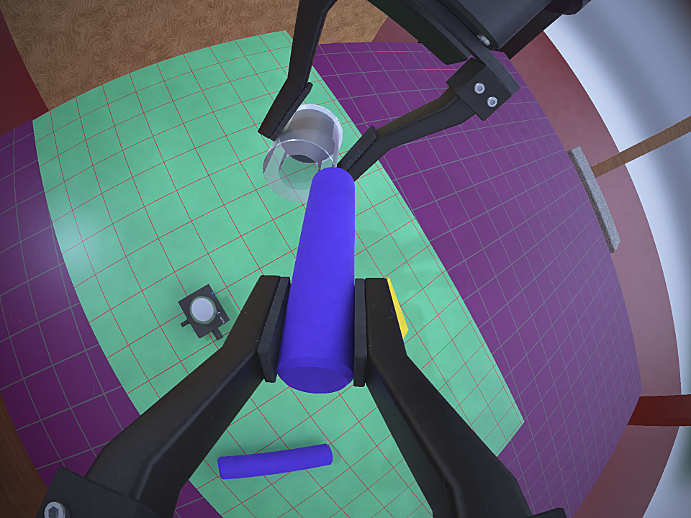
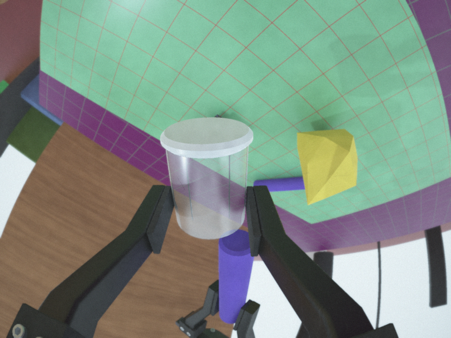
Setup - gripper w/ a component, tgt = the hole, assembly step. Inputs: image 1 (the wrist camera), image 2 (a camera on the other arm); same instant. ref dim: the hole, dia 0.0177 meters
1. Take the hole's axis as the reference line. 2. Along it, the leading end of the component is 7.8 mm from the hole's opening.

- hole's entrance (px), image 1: (298, 172)
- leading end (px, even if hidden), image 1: (333, 184)
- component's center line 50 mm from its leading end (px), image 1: (323, 275)
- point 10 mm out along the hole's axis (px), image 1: (295, 185)
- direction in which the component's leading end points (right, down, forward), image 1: [0.02, -0.67, 0.74]
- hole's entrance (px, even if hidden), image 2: (210, 215)
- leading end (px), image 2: (237, 239)
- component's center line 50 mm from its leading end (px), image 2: (233, 293)
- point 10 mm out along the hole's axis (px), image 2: (211, 230)
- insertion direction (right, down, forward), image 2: [0.00, -0.89, -0.47]
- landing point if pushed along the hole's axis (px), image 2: (238, 227)
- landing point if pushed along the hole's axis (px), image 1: (334, 174)
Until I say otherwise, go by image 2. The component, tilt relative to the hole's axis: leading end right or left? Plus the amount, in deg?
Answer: right, 1°
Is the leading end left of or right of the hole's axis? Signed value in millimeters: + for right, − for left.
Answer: 12.2
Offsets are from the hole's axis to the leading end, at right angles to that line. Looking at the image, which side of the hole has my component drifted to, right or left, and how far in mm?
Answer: Right, 12.2 mm
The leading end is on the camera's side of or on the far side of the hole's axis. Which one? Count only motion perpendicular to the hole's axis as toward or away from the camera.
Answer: camera's side
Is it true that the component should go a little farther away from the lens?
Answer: Yes
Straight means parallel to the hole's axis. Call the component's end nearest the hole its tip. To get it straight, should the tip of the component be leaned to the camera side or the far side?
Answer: Lean it 2° to the camera side.
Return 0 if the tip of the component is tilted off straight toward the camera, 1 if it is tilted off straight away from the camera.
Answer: 1
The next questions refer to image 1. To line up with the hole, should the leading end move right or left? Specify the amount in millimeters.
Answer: left, 14.8 mm
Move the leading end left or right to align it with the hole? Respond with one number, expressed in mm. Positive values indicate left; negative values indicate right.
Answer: 14.8
